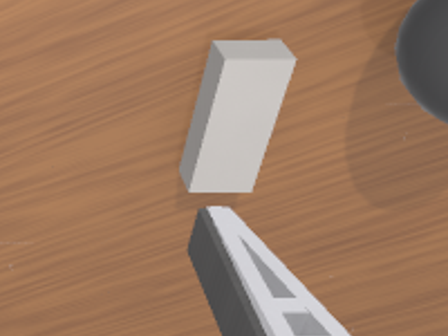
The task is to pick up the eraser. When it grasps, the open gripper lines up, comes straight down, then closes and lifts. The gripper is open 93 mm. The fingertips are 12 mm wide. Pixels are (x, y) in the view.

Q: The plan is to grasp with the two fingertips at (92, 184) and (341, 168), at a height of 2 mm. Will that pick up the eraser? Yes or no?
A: Yes
